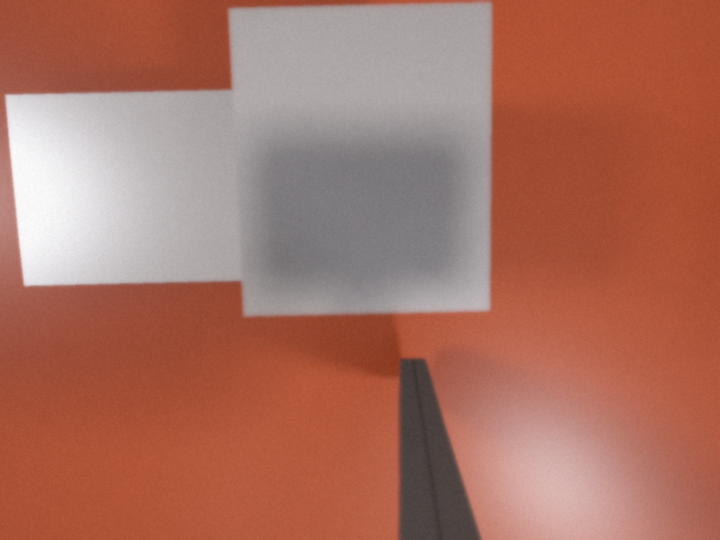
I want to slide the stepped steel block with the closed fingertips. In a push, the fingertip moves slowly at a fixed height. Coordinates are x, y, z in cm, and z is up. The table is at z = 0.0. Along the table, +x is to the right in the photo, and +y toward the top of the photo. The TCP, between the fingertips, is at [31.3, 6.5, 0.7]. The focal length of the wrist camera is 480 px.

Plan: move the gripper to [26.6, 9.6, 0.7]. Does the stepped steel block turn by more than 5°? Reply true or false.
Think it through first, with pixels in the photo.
The push goes from [410, 376] to [174, 221].
In the photo, it goes mostly left.
The center of mass is at [292, 183]. Projected to the push's height, it's at [299, 187].
The push's line passes below the center of mass.
Pushing left, below the center of mass, turns it clockwise.
Answer: true
